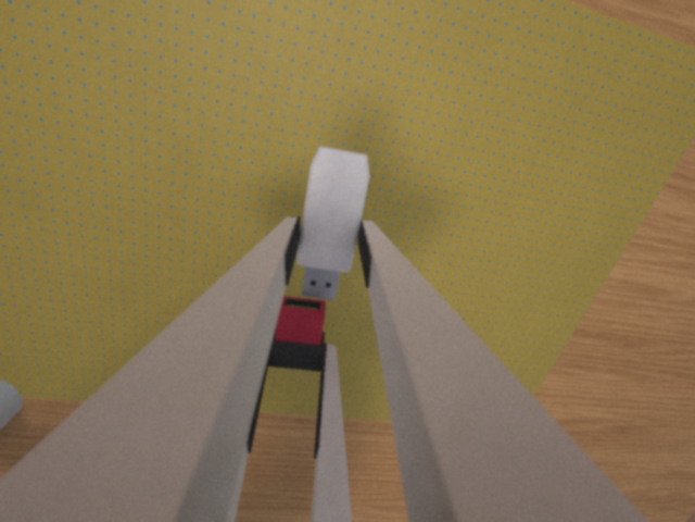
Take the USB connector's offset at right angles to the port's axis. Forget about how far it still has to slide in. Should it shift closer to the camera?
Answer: Yes
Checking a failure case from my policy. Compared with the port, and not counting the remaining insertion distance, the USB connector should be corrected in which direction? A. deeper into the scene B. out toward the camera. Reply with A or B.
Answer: B
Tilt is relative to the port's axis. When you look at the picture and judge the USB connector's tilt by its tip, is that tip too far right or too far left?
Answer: The tip is too far left.
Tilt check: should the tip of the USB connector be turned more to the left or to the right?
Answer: right
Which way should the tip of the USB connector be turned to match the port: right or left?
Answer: Right
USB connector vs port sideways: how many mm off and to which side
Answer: 5.0 mm, right
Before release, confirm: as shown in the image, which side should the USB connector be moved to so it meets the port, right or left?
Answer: Left
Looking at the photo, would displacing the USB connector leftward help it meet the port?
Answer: Yes
